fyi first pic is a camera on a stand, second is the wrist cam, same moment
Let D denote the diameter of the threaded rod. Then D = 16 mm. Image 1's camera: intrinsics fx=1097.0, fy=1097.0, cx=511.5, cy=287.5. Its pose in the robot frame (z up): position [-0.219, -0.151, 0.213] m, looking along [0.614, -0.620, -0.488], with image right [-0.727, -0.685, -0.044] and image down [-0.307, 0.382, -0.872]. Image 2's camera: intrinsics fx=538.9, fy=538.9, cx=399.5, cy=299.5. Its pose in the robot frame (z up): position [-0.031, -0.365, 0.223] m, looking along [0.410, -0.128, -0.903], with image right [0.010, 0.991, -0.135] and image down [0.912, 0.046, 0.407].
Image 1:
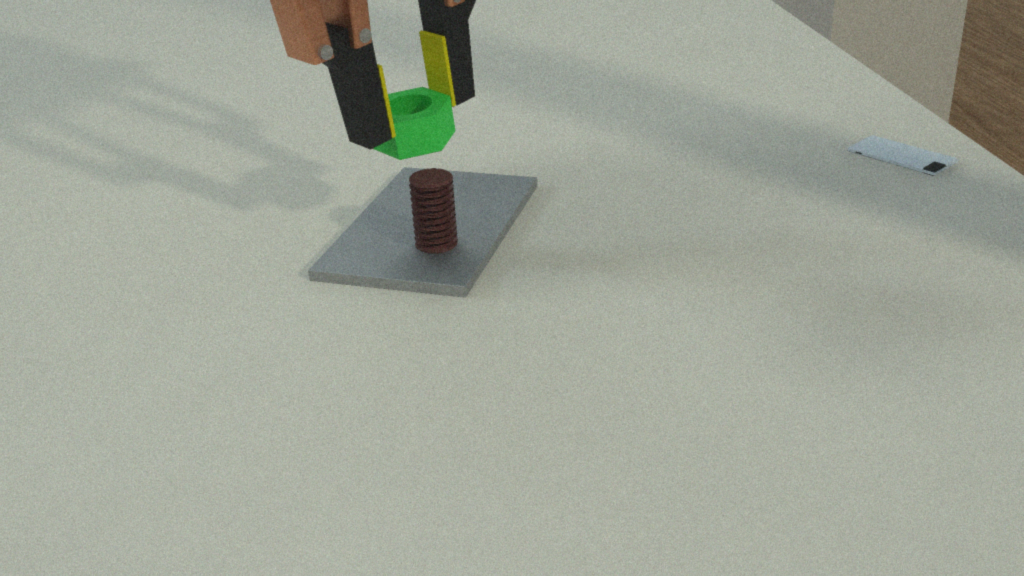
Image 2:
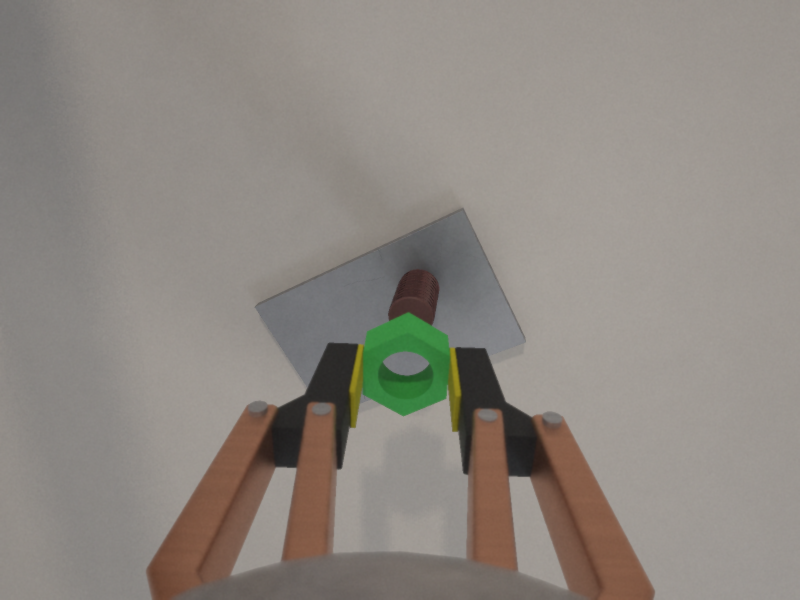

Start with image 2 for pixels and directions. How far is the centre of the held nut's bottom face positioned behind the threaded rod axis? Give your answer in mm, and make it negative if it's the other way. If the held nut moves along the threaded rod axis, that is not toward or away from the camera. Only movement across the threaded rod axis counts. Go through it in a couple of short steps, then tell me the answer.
Image 2: leading end at [406, 353], threaded rod at [410, 318]
Image 1: leading end at [414, 140], threaded rod at [430, 176]
Let g be the gap along the axis, d the offset away from image 2's camera, and s the offset to the right in image 2
s ≈ 1.5 mm
In image 2 it looks 11.3 mm out along the axis: 0.45 g + 0.89 d - 0.01 s = 11.3
In image 1 it looks 12.8 mm out along the axis: 0.92 g + 0.35 d - 0.18 s = 12.8
Solving: g = 11.6 mm, d = 6.8 mm
So: 6.8
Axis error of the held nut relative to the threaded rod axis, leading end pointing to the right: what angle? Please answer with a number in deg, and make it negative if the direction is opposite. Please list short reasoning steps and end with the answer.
Leading end at [406, 353]
10 mm back along its center line: [405, 369]
If it were straight, that would be at [402, 369]
The difference has a component of 3.4 px to the right
At about 3.27 px/mm, that's 3.4 / 3.27 = 1.0 mm
Its back end leans asin(1.0 / 10) = 6° that way, so its leading end points to the left
So: -6
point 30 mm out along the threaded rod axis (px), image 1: [423, 94]
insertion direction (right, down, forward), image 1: [0.04, 0.87, 0.49]
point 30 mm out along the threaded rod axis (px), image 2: [398, 364]
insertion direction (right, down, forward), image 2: [0.14, -0.41, 0.90]
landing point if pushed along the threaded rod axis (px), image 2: [410, 336]
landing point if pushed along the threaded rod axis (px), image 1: [417, 171]
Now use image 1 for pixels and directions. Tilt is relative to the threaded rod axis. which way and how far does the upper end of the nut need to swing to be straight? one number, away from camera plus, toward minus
+4°
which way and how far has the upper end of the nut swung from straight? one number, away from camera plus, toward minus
-4°
